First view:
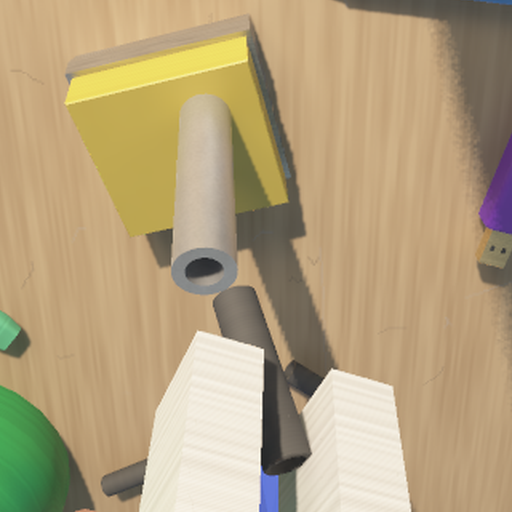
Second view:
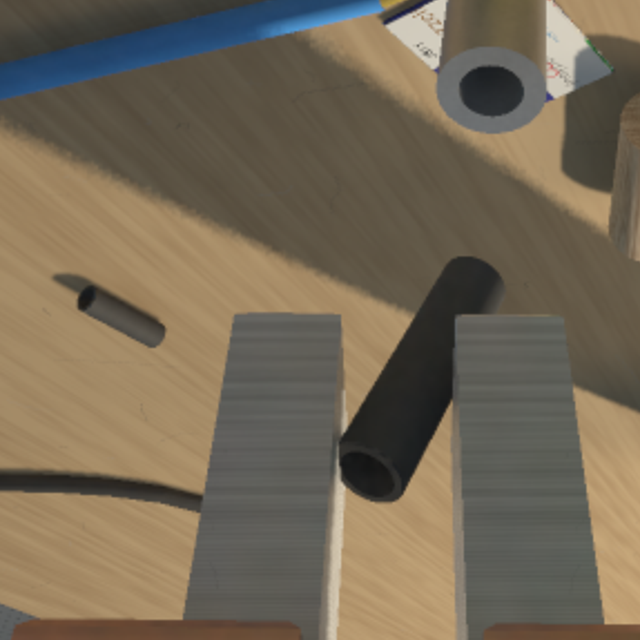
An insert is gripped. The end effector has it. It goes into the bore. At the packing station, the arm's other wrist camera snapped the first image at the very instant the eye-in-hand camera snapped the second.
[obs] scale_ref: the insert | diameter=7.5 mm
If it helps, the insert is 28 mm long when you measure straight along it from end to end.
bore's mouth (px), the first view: x=204, y=271
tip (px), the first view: x=234, y=298
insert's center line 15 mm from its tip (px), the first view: x=261, y=380
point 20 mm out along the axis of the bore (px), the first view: x=204, y=354
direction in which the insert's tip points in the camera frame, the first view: [-0.31, -0.74, 0.60]
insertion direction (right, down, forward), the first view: [-0.07, -0.61, 0.79]
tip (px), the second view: x=474, y=283
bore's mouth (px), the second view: x=491, y=91
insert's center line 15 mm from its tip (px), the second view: x=422, y=375
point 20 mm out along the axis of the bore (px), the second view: x=484, y=210
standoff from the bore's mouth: 18 mm
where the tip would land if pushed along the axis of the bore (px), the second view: x=481, y=173
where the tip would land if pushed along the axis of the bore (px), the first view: x=231, y=225
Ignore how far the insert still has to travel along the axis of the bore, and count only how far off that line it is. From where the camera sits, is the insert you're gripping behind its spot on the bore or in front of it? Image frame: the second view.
Behind
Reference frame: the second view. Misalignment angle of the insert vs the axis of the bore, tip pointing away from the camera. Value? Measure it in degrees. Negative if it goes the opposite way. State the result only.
6
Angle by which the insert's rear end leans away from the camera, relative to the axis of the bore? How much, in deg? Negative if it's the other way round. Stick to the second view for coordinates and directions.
-6
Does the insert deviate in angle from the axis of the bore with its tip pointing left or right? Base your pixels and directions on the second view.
right
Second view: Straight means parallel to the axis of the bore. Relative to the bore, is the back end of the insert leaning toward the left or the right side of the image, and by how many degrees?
Toward the left side, 18 degrees
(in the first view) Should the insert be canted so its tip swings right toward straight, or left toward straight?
Right
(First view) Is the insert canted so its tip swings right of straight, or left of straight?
Left
